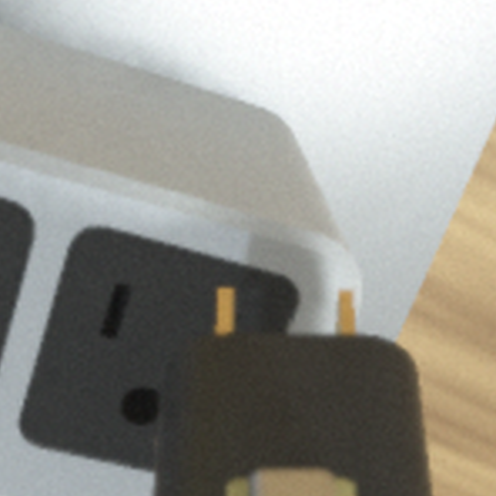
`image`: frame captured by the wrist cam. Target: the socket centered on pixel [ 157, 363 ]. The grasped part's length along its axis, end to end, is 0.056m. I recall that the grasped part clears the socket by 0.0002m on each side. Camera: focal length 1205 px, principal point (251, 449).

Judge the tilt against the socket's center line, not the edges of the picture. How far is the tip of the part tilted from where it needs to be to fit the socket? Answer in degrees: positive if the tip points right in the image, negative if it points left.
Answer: +10°
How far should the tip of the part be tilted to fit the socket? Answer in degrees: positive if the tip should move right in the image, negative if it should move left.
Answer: -10°
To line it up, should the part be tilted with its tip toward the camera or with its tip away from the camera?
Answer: Tilt it 16° with its tip away from the camera.
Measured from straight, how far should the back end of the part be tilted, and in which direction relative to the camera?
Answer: 16°, toward the camera
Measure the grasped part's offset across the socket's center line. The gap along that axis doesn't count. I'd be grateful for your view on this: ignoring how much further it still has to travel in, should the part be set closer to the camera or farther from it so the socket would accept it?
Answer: farther
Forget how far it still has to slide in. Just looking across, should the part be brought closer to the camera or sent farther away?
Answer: farther away
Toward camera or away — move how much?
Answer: 1.9 mm away from the camera.
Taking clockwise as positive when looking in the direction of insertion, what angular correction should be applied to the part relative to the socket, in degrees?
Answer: 20°
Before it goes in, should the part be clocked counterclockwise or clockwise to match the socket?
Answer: clockwise
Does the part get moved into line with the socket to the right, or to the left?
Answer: left
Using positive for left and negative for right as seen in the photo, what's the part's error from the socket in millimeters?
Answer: -14.4 mm
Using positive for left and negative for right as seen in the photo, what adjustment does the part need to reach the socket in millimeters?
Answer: +14.4 mm
